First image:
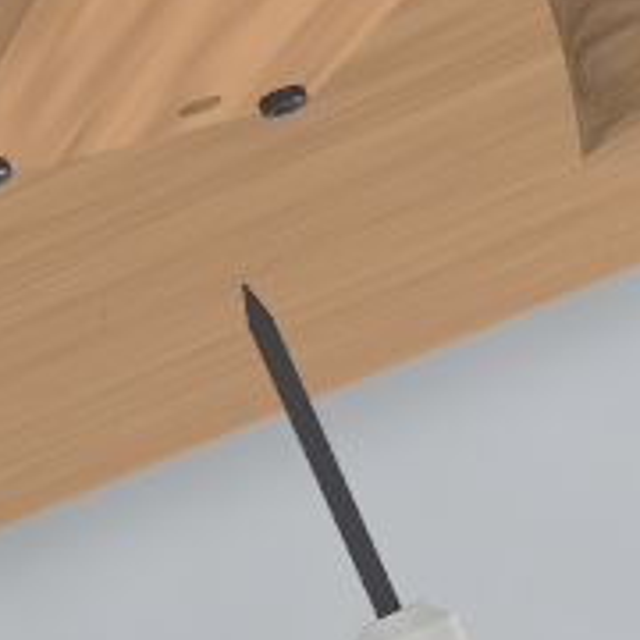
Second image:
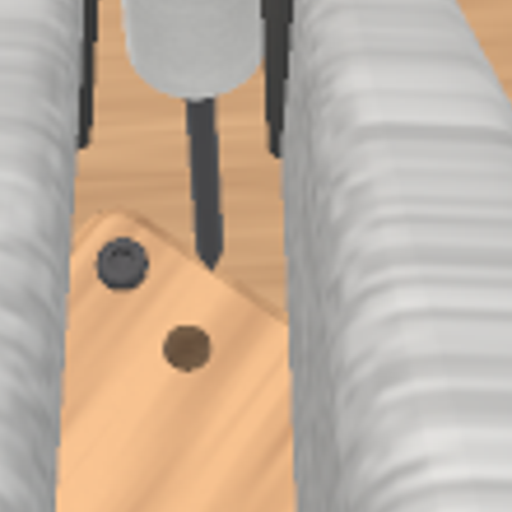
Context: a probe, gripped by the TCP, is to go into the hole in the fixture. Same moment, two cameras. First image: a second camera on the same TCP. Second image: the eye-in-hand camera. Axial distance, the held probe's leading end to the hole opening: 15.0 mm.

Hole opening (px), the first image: (199,106)
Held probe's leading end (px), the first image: (243,284)
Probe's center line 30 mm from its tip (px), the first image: (393,620)
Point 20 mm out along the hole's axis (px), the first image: (288,334)
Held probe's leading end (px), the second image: (211,269)
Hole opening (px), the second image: (187,348)
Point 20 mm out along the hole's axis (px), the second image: (189,222)
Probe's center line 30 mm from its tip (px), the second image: (197,49)
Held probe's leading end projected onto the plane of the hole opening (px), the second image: (208,361)
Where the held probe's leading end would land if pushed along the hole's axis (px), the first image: (176,112)
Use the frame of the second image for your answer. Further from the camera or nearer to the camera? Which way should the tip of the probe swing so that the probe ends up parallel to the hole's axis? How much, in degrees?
0°
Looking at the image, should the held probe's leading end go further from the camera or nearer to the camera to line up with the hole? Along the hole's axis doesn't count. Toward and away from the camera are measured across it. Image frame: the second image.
Further
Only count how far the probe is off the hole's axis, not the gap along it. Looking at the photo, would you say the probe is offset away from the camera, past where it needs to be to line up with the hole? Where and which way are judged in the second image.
No
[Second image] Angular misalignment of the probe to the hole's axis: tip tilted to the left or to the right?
Right
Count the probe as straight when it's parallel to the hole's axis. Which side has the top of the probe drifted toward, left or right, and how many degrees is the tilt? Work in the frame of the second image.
Left, 3°
